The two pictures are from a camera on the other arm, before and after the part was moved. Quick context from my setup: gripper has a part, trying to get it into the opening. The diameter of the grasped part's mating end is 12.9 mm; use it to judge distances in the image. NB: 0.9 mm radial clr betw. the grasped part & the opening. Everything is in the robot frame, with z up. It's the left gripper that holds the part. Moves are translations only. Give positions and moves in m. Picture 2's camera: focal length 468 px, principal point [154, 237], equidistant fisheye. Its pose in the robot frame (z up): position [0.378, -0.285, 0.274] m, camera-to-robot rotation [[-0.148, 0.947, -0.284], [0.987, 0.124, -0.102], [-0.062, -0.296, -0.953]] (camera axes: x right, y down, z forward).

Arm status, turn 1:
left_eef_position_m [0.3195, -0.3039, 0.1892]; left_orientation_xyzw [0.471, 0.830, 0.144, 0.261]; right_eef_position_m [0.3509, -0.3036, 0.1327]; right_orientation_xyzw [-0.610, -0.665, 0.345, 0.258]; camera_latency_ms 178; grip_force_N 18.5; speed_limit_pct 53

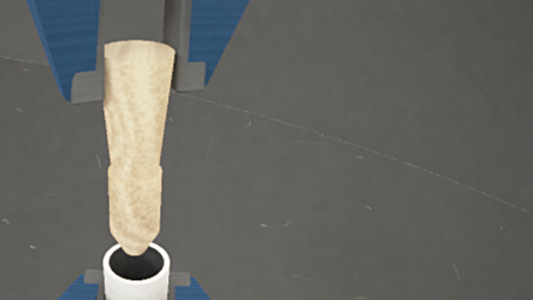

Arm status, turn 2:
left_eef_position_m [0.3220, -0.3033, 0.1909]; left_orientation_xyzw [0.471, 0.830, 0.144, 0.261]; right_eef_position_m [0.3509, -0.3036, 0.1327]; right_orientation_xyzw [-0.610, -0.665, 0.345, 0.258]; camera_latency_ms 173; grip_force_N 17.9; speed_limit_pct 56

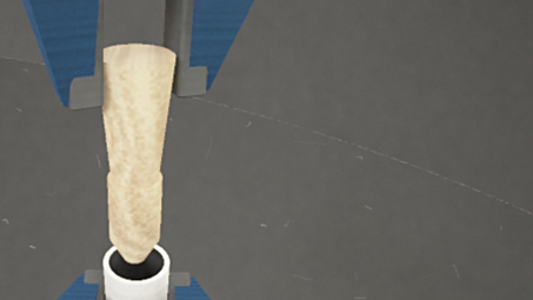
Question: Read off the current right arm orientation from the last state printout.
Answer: [-0.610, -0.665, 0.345, 0.258]

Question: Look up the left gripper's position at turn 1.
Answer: [0.3195, -0.3039, 0.1892]
